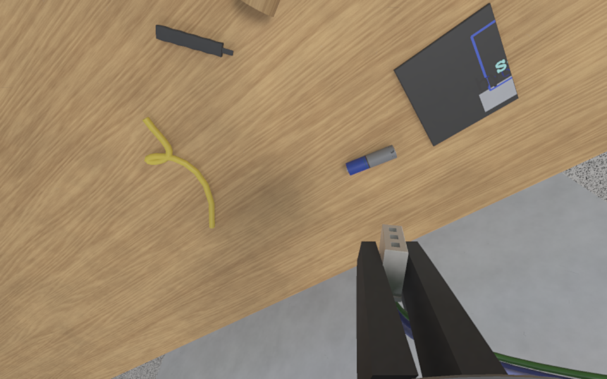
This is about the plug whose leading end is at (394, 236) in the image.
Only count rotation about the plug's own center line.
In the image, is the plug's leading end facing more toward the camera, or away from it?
toward

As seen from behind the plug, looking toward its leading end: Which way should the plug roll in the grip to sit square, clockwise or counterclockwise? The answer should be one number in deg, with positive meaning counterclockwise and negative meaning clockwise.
-12

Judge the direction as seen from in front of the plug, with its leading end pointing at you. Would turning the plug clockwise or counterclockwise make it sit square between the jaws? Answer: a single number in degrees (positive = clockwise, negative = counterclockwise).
-12
